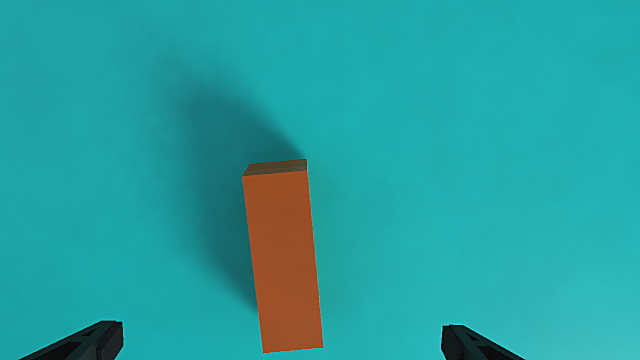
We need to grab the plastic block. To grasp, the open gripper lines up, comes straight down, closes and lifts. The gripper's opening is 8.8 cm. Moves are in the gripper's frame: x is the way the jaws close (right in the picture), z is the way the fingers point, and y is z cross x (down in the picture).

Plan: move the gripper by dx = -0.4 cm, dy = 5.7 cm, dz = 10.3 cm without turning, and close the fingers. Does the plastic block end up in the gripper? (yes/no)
no

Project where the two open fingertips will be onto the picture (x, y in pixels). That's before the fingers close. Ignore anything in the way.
[190, 336] and [369, 338]
